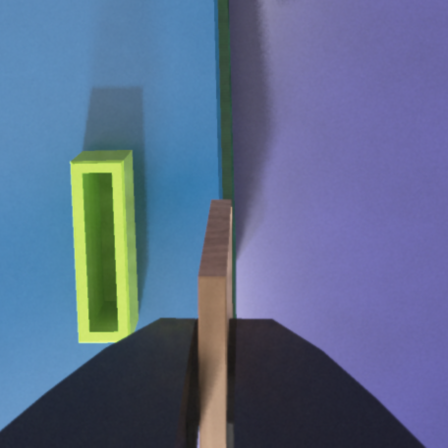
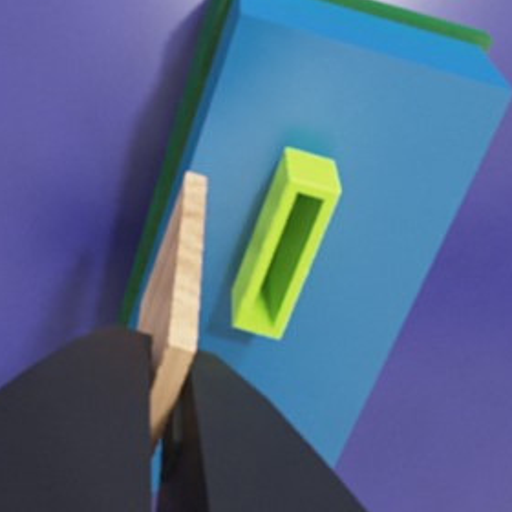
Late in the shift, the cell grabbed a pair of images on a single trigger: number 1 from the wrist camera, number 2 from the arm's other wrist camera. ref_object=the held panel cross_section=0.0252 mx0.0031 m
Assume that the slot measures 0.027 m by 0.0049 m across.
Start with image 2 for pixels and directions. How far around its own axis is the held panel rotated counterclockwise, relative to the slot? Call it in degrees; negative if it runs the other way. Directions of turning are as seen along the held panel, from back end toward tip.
-1.0

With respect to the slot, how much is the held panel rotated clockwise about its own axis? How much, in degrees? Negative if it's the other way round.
1.0

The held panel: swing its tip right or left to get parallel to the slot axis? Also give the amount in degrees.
0.0°

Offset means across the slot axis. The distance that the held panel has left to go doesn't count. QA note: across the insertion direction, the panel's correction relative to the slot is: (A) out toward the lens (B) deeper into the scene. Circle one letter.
B

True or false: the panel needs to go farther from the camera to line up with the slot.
True

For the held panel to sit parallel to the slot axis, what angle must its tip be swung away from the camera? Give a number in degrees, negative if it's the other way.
0.0

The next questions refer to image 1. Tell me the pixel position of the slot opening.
(100, 253)

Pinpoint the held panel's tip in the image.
(221, 278)

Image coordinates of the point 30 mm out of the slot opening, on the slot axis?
(69, 304)

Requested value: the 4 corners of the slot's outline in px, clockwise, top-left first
(82, 172), (112, 172), (118, 332), (89, 332)

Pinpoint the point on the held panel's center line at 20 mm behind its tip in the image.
(218, 316)

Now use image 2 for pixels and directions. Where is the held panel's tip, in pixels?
(172, 241)

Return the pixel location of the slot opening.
(284, 262)

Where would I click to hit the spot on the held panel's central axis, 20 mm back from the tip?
(165, 307)

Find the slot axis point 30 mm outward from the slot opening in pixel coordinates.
(294, 366)

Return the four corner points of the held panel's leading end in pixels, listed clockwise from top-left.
(187, 171), (206, 177), (159, 306), (142, 300)

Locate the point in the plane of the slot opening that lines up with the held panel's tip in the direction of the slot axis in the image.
(175, 218)

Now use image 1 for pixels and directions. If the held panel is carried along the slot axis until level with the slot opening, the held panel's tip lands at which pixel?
(223, 265)

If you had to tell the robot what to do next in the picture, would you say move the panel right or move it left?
I'd say move it left.

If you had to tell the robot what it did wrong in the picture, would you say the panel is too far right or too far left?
I'd say it's too far right.

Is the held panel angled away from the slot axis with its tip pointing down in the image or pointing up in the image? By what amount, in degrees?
0.0°
